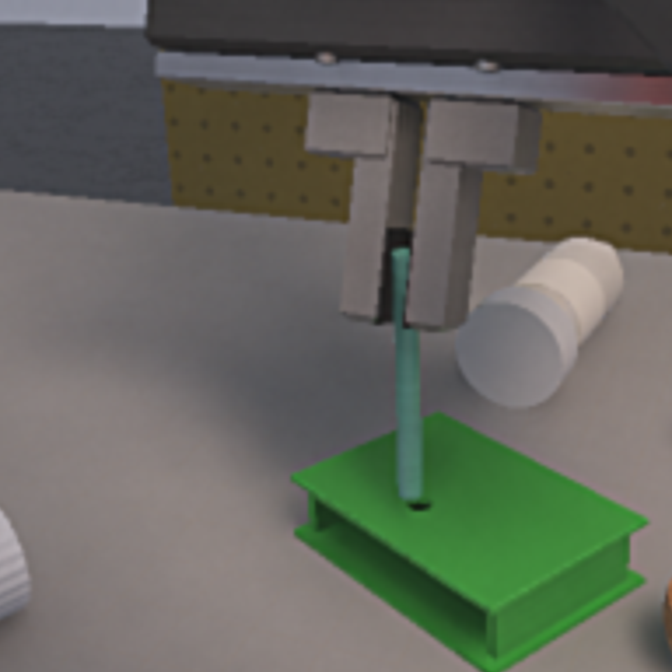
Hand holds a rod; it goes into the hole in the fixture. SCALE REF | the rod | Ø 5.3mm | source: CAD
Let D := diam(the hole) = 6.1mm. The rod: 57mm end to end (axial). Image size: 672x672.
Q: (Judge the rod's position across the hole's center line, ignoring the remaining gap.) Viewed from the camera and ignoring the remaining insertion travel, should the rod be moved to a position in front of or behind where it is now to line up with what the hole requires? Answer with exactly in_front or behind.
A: behind
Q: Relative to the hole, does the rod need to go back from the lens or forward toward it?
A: Back from the lens, 5.2 mm.
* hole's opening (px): (419, 503)
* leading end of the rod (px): (410, 492)
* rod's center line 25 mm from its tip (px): (408, 392)
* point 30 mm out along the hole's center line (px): (417, 386)
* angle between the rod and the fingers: 19.0°
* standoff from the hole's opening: 6.1 mm
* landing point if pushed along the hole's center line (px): (410, 516)
